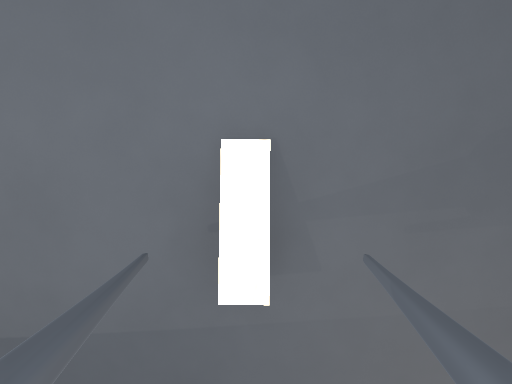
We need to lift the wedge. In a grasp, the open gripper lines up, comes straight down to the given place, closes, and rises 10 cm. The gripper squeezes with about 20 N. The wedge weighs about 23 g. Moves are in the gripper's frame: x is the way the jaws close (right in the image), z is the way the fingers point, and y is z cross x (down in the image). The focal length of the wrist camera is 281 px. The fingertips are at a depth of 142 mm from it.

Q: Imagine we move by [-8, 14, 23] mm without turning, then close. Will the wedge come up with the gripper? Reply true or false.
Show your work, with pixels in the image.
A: Open fingertips: [152, 261] and [334, 262]
Their height above the table: 5 mm
Way in: clear.
The fingers overlap it by 22 mm from their tips.
Width at the pads: 26 mm
Once gripped, the pads press on it head-on.
Weight: about 23 g
Center of mass: [245, 236], 19 mm horizontally from the middle of where it's gripped
The pads can hold that.
Answer: true

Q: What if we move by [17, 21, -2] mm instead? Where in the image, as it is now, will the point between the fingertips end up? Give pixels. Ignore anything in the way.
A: [288, 295]

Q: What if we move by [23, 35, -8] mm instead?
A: [301, 327]

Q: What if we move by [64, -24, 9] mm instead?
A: [378, 206]

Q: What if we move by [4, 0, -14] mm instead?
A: [265, 271]
